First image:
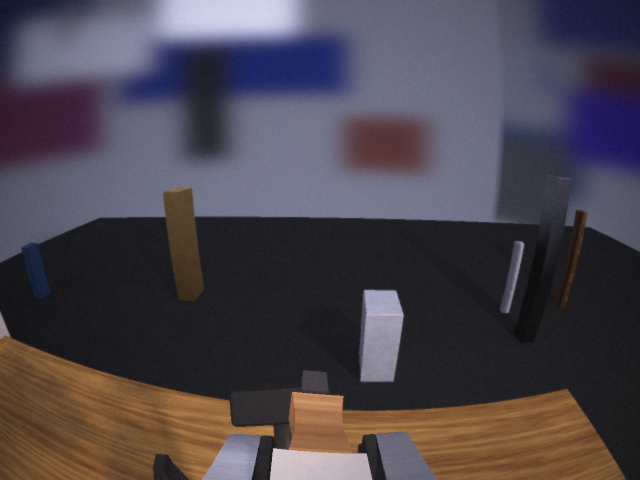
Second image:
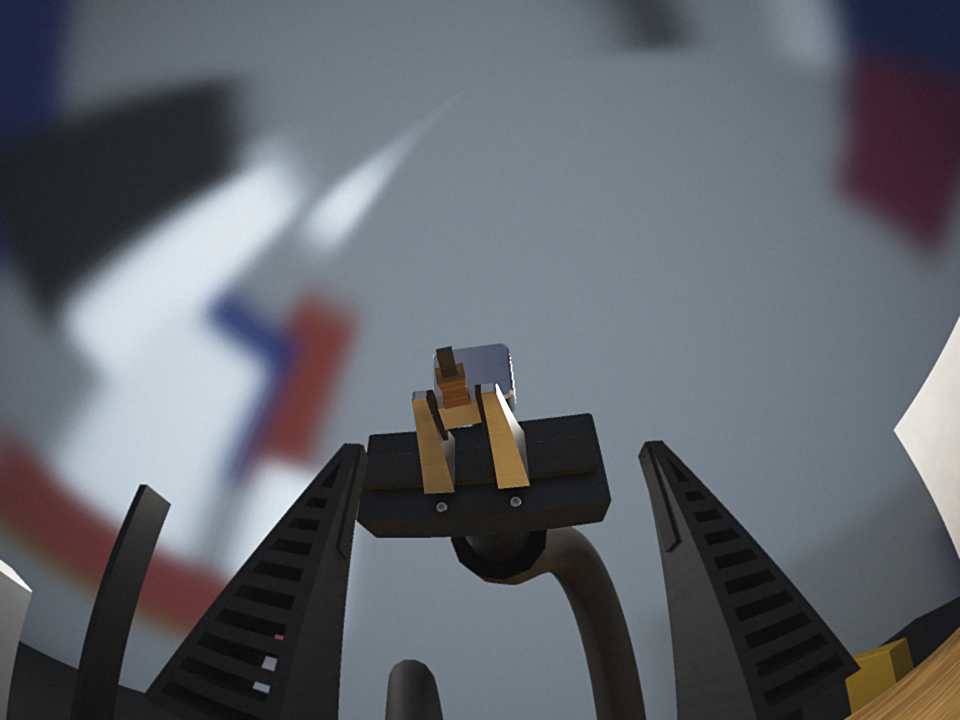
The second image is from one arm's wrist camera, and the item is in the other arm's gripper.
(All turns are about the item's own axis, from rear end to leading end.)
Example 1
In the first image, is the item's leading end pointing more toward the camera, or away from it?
away
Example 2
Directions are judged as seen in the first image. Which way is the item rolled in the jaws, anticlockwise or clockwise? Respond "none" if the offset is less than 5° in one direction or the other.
clockwise
